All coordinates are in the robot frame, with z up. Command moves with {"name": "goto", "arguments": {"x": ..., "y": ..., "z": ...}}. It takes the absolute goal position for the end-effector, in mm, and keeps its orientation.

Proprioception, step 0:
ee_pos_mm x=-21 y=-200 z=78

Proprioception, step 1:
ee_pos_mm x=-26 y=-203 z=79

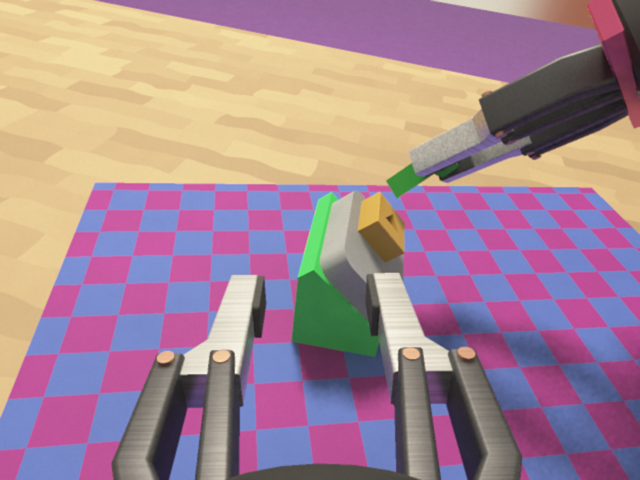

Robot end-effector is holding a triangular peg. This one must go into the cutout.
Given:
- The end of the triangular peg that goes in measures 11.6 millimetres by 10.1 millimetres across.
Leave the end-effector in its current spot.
{"name": "goto", "arguments": {"x": -26, "y": -203, "z": 79}}
